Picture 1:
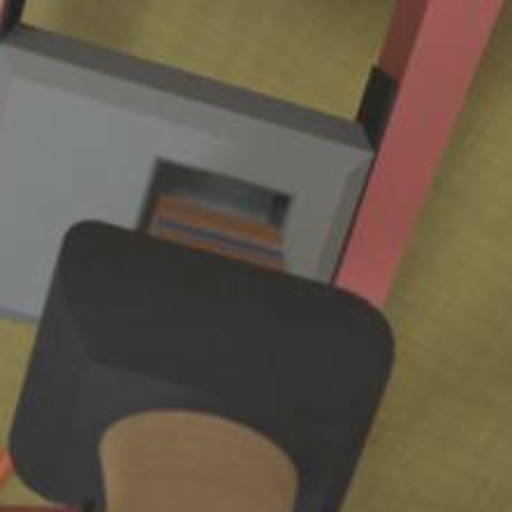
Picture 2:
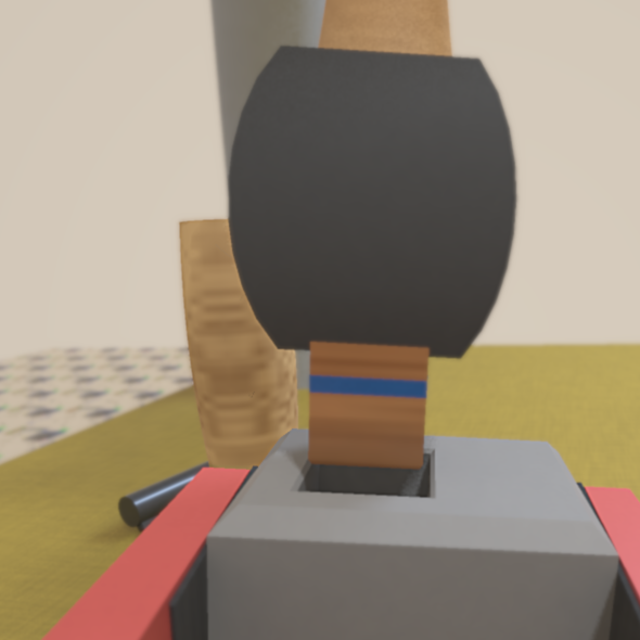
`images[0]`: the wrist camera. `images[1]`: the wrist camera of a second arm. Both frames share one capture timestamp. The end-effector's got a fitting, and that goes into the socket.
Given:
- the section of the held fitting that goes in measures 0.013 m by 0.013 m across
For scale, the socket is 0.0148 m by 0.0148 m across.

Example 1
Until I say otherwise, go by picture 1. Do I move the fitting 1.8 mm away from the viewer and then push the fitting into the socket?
No. That move goes the wrong way. Move the fitting 1.8 mm toward the viewer. Then slide it straight in.
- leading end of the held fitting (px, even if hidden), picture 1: (202,264)
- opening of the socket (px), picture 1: (206,242)
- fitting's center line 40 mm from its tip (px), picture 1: (200,440)
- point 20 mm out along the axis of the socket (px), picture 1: (205,313)
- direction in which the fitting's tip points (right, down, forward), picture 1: [-0.05, -0.33, 0.94]
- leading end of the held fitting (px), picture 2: (370,448)
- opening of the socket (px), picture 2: (369,467)
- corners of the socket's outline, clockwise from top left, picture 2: (319,444), (430,449), (430,496), (295,489)
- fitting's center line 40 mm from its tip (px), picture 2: (383,107)
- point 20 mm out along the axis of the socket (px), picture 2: (376,304)
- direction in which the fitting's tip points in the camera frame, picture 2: [-0.06, 0.98, 0.19]
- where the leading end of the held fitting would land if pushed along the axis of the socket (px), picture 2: (370,462)
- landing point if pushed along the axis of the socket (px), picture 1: (202,258)
